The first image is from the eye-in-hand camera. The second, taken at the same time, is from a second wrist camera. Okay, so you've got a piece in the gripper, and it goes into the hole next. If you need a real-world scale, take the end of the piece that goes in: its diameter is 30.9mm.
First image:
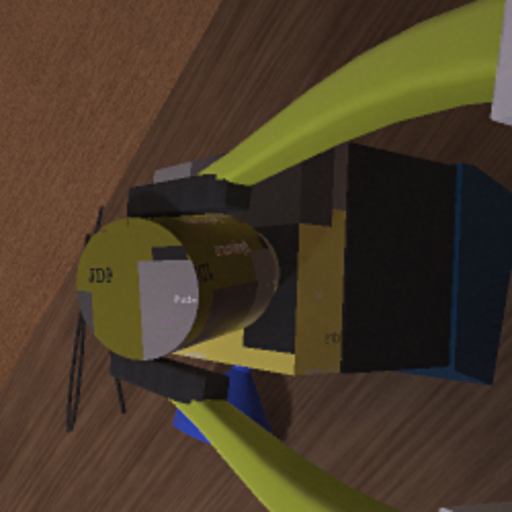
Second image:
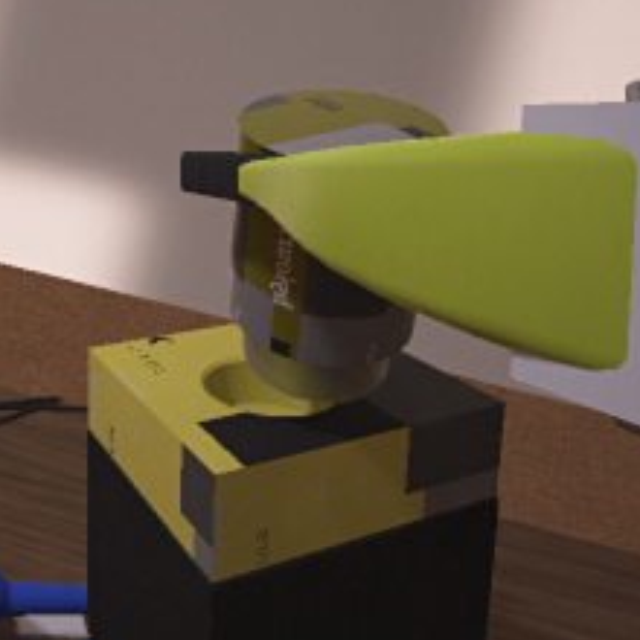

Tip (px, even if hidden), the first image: (232, 270)
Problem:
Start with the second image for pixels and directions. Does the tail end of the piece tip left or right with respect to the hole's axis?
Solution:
Right
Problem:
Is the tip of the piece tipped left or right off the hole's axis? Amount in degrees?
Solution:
2.5 degrees left
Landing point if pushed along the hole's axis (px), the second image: (310, 411)
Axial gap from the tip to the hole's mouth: 13.1 mm
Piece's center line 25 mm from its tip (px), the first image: (192, 278)
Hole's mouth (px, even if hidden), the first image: (221, 273)
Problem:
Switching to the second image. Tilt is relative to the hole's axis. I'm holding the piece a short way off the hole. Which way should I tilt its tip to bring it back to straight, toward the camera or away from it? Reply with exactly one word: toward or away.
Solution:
toward
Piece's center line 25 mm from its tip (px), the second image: (323, 261)
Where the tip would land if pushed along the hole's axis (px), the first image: (259, 272)
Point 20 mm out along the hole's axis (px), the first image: (181, 271)
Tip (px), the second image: (312, 356)
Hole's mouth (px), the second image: (268, 383)
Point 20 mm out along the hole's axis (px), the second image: (271, 305)
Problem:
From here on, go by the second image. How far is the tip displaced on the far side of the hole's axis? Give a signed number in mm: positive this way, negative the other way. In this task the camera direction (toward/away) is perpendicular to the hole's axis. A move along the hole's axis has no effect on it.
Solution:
-12.1
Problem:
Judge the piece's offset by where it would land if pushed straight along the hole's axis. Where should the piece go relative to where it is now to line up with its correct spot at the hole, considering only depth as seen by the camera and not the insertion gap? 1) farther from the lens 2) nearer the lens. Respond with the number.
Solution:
1
